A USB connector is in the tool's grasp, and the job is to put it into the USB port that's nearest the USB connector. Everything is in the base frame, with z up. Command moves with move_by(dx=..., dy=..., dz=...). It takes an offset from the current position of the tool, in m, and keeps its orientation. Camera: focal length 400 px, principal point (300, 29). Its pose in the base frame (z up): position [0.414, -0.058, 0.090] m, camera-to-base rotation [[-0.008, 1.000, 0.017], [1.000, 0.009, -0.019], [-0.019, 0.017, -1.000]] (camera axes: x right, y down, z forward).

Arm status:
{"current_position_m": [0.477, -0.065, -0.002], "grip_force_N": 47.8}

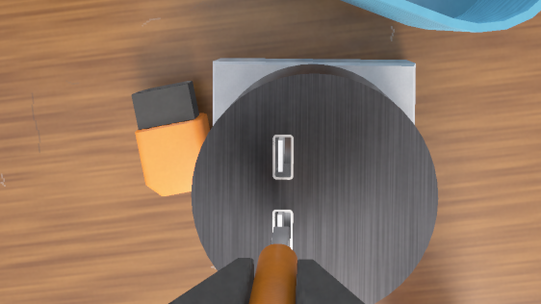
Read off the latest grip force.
47.8 N
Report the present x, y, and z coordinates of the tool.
[0.477, -0.065, -0.002]
